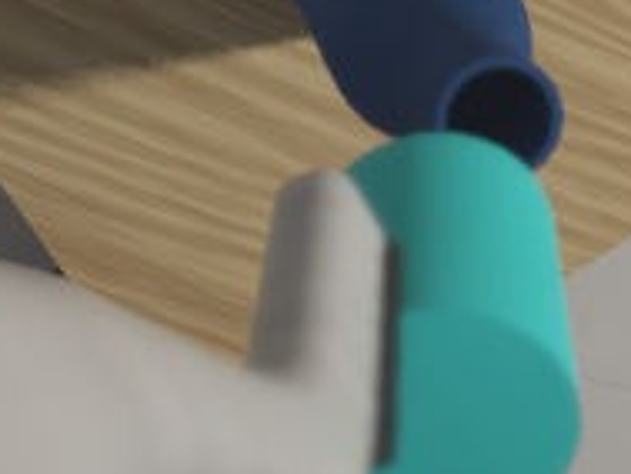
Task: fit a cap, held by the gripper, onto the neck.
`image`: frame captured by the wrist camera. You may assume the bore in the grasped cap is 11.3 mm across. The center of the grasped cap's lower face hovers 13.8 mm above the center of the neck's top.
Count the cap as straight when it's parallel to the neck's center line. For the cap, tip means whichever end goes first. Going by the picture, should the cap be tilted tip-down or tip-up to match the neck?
tip-down
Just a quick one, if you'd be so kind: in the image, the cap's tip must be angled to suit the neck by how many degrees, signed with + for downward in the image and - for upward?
+15°
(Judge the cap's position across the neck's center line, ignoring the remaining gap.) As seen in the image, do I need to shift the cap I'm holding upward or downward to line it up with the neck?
upward
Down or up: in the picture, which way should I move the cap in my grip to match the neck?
up
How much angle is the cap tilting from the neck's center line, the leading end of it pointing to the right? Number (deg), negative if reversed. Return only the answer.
+9
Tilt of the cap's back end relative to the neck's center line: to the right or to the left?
Left
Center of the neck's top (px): (499, 120)
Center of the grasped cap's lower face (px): (436, 233)
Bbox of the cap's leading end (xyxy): [319, 131, 553, 329]
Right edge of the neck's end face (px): (564, 118)
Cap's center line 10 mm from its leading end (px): (437, 321)
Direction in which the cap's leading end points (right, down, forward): [0.00, -0.43, 0.90]
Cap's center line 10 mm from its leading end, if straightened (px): (463, 284)
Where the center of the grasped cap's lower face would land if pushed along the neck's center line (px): (406, 178)
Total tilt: 17 deg
